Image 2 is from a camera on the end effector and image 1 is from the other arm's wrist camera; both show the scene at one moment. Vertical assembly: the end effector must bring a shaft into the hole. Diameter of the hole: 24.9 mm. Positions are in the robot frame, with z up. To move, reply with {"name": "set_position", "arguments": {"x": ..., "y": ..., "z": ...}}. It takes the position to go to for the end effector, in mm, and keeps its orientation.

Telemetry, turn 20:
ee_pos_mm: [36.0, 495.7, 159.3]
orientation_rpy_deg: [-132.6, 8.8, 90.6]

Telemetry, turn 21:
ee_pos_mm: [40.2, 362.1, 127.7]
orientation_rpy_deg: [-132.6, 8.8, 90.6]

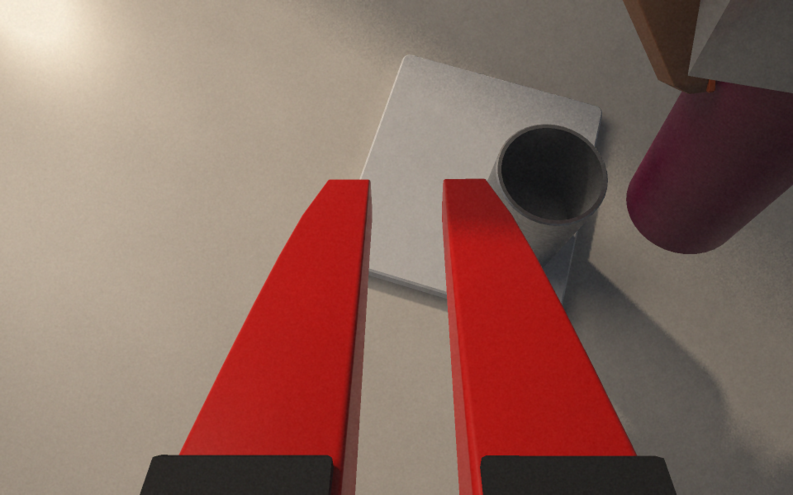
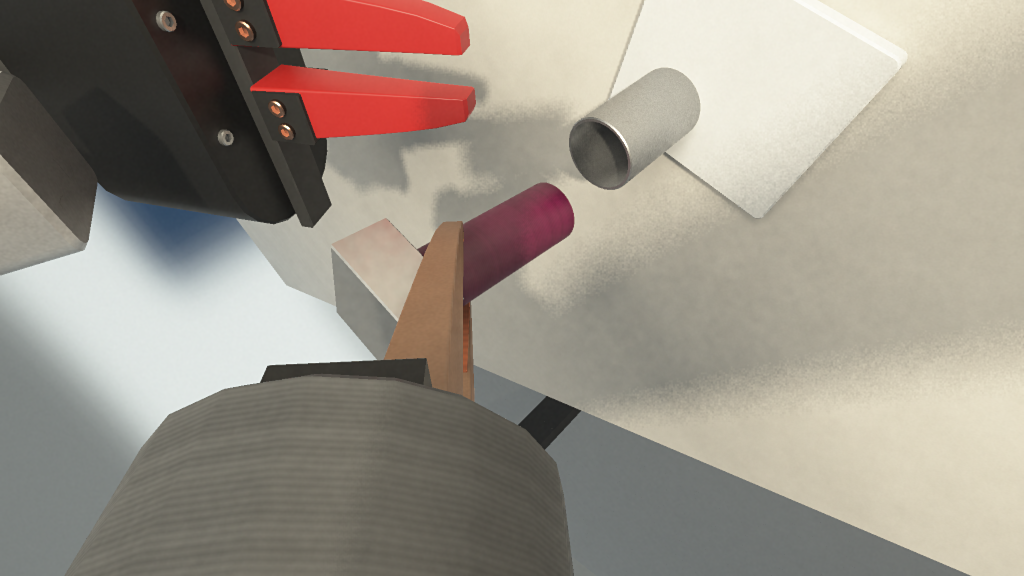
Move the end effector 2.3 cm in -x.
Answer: {"name": "set_position", "arguments": {"x": 17.2, "y": 362.1, "z": 127.7}}

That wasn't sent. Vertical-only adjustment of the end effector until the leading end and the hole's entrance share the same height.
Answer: {"name": "set_position", "arguments": {"x": 40.2, "y": 362.1, "z": 115.9}}
